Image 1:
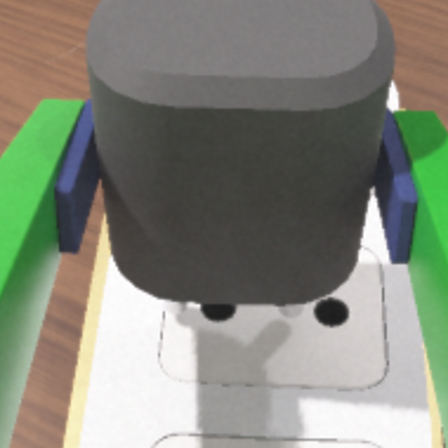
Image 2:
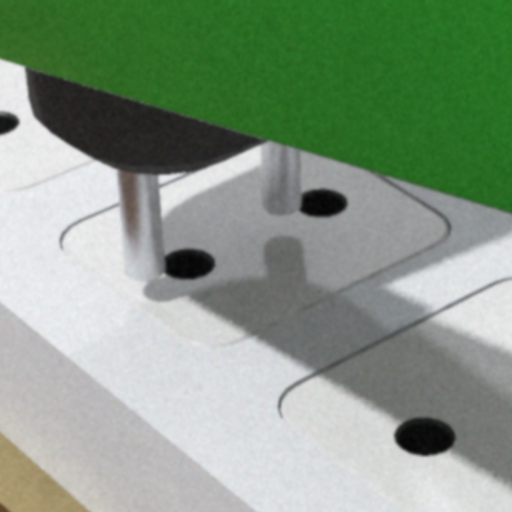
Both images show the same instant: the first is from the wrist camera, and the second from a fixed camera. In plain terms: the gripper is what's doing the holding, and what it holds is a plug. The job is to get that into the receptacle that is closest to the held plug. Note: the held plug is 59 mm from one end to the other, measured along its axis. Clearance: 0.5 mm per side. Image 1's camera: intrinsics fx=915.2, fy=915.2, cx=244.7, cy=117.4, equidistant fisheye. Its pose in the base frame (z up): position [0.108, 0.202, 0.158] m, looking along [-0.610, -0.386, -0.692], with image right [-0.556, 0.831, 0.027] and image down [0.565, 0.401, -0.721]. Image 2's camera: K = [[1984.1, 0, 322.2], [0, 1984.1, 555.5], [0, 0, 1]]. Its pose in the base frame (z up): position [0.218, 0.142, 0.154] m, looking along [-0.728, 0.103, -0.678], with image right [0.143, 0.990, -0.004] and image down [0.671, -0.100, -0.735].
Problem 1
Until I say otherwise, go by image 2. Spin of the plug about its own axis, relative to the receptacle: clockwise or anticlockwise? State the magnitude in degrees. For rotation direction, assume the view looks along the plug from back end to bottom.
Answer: Anticlockwise, 1°
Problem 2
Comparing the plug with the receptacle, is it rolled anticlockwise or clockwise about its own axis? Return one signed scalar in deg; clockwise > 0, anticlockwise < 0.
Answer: -1
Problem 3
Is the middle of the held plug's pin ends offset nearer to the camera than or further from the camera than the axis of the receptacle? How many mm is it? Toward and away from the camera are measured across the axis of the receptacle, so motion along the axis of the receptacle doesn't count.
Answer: Nearer, 5.7 mm
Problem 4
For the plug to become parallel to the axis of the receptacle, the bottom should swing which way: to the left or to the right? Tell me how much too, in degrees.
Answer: 0°
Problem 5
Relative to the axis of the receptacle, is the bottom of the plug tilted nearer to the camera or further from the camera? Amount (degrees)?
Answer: 0°
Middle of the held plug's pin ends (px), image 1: (232, 307)
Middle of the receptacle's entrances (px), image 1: (275, 309)
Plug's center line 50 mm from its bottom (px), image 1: (239, 76)
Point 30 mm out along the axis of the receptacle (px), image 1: (286, 191)
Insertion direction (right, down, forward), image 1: [-0.03, 0.72, 0.69]
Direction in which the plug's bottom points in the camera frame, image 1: [-0.03, 0.72, 0.69]
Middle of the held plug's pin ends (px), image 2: (214, 240)
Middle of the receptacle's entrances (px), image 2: (255, 232)
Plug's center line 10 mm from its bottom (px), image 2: (211, 159)
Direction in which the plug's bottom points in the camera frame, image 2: [0.00, 0.74, 0.68]
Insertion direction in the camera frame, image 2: [0.00, 0.74, 0.68]
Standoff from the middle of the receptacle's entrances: 3.0 mm
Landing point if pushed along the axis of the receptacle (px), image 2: (216, 263)
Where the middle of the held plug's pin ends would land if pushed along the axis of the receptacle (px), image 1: (232, 317)
